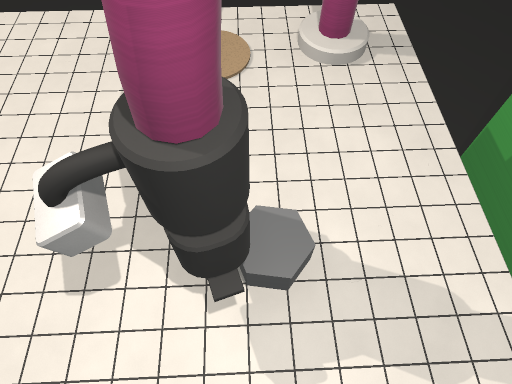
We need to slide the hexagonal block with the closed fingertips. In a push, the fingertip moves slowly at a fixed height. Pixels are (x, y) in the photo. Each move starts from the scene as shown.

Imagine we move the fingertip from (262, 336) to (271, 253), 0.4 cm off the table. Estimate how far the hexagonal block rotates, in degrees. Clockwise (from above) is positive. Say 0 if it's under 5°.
0

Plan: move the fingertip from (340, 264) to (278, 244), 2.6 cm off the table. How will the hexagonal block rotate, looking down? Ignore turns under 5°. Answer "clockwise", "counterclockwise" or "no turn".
no turn

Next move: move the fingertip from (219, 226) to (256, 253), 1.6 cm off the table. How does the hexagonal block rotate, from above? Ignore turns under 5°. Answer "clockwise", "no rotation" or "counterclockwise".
counterclockwise

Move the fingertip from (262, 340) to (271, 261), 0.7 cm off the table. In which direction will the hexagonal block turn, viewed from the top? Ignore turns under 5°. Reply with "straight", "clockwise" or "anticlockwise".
straight

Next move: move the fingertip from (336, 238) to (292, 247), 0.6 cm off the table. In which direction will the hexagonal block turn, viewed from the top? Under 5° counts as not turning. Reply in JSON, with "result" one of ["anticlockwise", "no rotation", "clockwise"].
{"result": "no rotation"}

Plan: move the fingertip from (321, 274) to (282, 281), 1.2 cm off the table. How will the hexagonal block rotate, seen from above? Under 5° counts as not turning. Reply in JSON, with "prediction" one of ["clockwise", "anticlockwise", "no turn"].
{"prediction": "clockwise"}

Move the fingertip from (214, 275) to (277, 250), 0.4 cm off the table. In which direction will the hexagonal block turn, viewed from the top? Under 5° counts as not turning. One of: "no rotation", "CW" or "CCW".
no rotation

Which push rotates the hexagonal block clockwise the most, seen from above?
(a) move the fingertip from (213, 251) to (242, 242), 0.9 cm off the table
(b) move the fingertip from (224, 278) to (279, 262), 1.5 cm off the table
(a)
